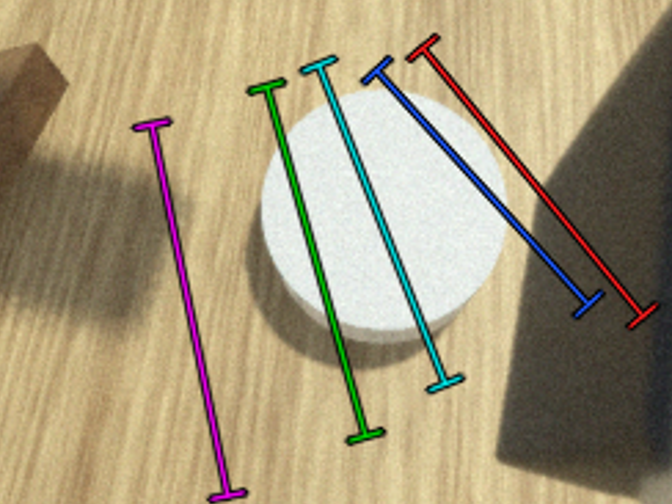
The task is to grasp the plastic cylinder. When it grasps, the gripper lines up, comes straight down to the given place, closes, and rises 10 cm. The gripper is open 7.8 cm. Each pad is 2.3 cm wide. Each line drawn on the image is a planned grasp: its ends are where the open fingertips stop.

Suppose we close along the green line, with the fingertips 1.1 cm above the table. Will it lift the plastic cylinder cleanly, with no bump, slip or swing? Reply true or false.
true
